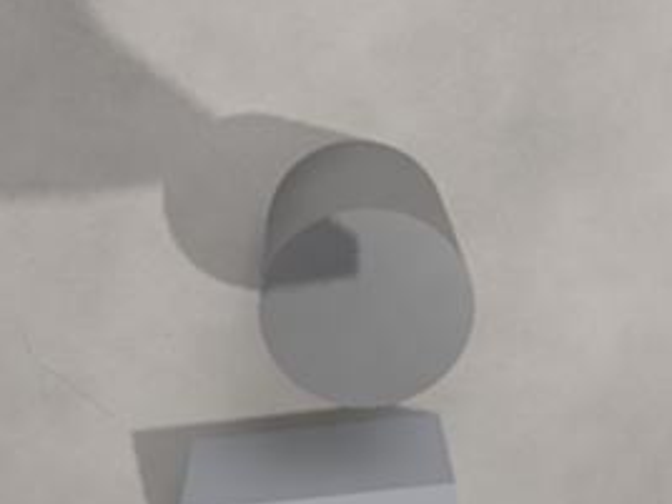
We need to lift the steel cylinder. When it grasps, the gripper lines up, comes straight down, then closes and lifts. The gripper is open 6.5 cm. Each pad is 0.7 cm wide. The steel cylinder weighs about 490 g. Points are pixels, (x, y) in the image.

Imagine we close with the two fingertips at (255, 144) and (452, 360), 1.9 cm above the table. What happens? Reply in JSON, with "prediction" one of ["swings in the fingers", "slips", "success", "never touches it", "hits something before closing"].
{"prediction": "success"}
